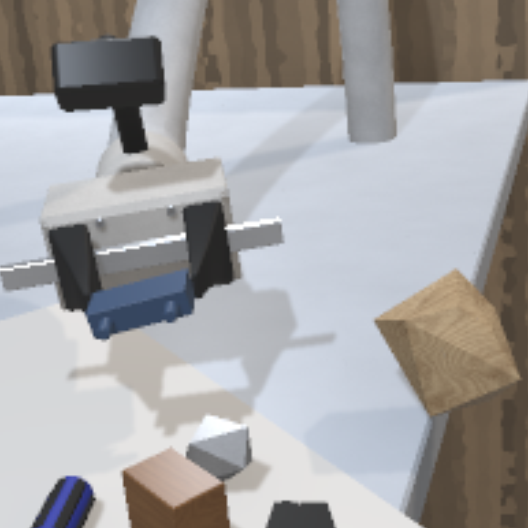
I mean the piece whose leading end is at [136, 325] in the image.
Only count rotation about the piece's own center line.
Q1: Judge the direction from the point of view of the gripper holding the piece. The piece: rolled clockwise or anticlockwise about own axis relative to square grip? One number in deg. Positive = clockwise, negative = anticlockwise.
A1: 7
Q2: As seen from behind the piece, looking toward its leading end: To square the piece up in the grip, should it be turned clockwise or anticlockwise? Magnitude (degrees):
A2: 7° anticlockwise
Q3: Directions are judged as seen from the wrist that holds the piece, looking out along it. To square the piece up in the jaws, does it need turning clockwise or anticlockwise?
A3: anticlockwise
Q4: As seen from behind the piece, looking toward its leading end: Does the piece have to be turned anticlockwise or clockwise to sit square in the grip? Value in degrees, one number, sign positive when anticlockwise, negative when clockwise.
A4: 7
